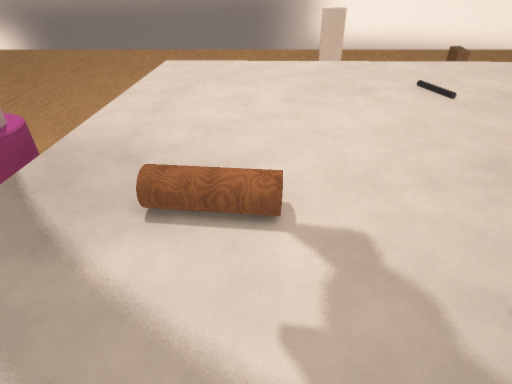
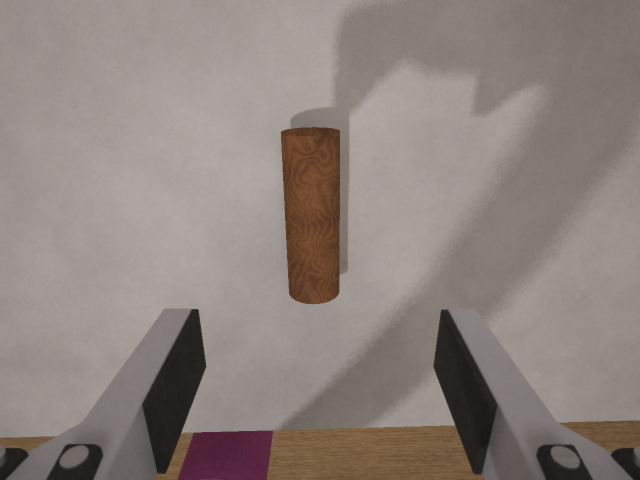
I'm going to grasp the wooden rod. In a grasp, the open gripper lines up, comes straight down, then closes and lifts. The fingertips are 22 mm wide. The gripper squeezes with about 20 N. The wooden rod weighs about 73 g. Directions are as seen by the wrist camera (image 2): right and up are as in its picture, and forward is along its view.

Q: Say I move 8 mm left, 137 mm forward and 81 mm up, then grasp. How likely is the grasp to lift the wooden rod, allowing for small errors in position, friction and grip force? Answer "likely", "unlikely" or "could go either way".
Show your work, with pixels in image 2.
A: Open fingertips: [252, 162] and [364, 162]
Their height above the table: 15 mm
Way in: clear.
The fingers overlap it by 22 mm from their tips.
Width at the pads: 37 mm
Once gripped, the pads press on it head-on.
Weight: about 73 g
Center of mass: [312, 217], 37 mm horizontally from the middle of where it's gripped
The pads can hold that.
Answer: likely

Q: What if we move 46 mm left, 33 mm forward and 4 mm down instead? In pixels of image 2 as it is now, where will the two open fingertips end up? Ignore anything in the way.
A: [109, 327] and [294, 327]

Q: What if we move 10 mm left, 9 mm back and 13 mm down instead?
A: [160, 391] and [412, 391]

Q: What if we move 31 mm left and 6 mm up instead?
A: [104, 318] and [338, 318]
